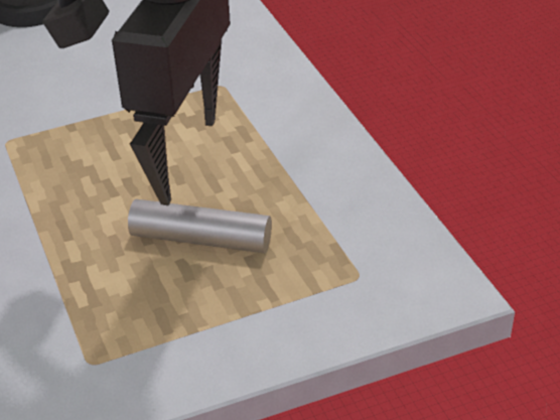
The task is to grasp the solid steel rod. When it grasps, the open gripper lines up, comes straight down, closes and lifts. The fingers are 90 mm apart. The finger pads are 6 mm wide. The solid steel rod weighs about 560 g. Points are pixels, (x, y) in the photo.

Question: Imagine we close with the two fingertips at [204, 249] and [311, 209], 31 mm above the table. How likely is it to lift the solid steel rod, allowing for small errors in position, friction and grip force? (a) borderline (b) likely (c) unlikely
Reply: c
